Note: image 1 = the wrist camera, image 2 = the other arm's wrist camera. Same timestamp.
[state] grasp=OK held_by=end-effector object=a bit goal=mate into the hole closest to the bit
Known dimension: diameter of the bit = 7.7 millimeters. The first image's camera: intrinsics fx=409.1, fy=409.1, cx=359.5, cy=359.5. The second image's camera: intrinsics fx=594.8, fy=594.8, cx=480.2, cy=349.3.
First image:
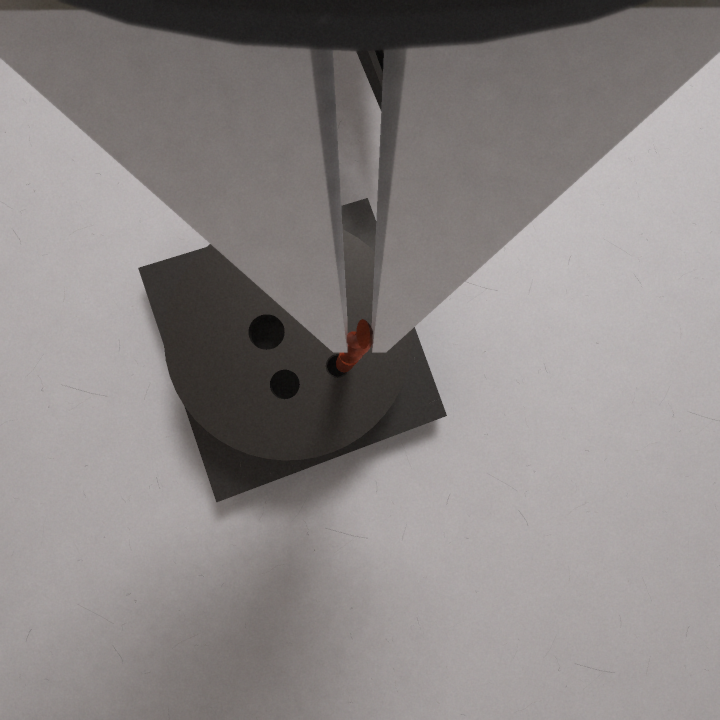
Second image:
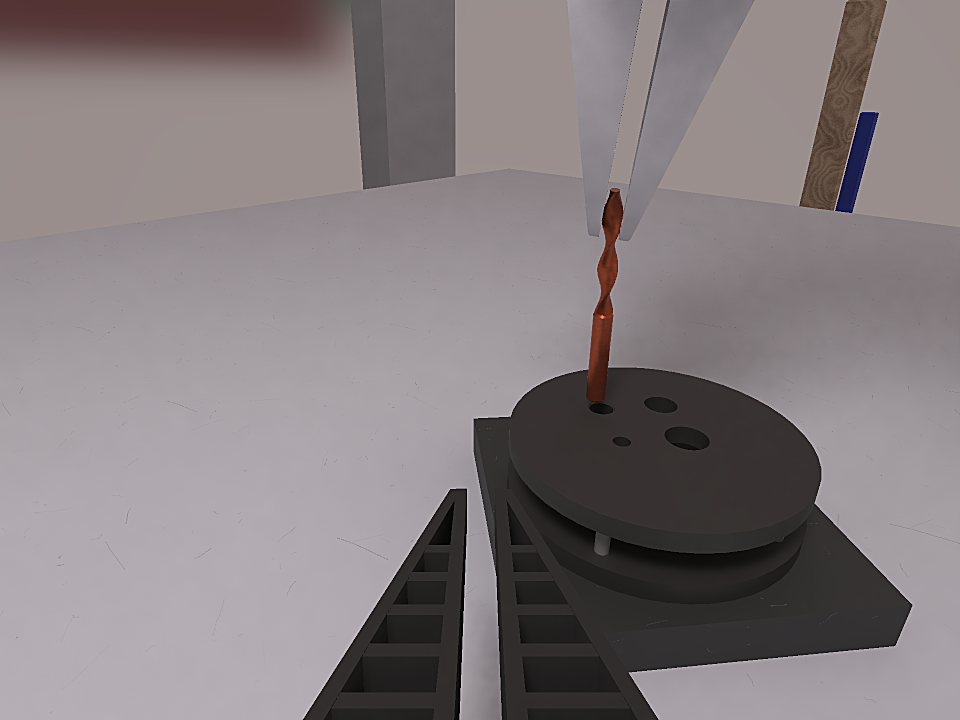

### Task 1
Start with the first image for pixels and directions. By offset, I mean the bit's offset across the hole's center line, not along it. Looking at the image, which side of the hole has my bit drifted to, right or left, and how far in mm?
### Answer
Right, 2.9 mm
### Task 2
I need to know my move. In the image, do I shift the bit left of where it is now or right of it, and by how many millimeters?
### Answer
Left of it, 2.9 mm
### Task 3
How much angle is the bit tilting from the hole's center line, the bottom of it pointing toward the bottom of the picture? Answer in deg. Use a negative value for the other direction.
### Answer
1
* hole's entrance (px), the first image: [337, 365]
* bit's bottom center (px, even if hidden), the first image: [344, 364]
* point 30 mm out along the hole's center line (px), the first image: [340, 360]
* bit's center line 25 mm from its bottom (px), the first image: [347, 358]
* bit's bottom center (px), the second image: [595, 398]
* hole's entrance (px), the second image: [601, 407]
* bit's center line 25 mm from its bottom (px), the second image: [600, 343]
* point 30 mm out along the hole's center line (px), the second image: [608, 341]
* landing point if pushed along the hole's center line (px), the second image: [594, 407]
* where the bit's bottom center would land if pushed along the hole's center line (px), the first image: [343, 364]
